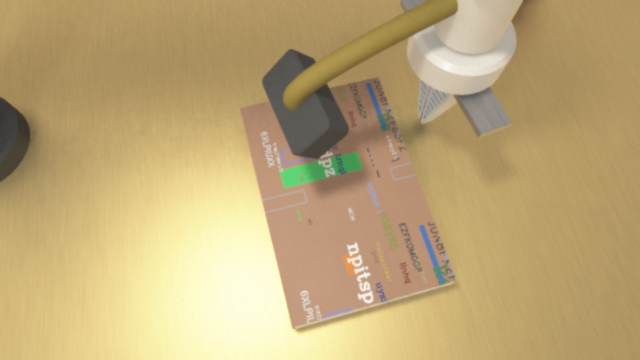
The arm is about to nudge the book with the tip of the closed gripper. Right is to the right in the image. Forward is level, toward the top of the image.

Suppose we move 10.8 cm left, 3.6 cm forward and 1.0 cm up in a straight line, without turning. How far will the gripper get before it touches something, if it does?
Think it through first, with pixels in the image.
Path of the gripper's tip: (424, 118) to (303, 76)
Height above the table: 0.8 cm to 1.8 cm
After 3.0 cm, a finger hits the book at (386, 97).
Answer: About 3.0 cm
